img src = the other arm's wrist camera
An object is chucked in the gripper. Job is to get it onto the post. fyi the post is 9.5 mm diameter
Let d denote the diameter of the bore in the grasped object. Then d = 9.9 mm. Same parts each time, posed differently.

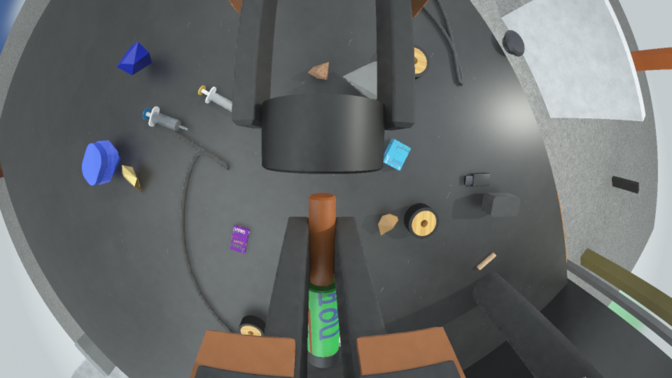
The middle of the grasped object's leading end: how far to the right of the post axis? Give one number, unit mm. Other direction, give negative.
0
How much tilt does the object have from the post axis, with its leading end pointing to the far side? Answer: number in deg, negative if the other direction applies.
0
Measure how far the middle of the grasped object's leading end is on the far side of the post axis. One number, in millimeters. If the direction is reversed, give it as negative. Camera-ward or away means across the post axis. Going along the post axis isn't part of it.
0
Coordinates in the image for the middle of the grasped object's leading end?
[322, 166]

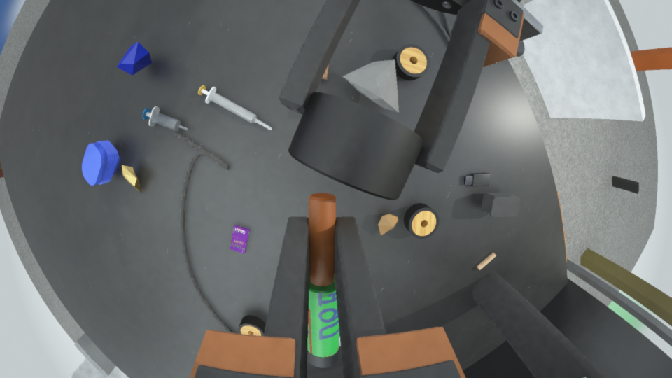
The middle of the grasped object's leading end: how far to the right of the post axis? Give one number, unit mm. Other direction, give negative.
7
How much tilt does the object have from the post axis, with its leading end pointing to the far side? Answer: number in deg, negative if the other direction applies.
1
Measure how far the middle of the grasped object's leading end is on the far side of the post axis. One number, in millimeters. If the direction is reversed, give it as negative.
0
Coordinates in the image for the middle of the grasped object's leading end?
[343, 174]
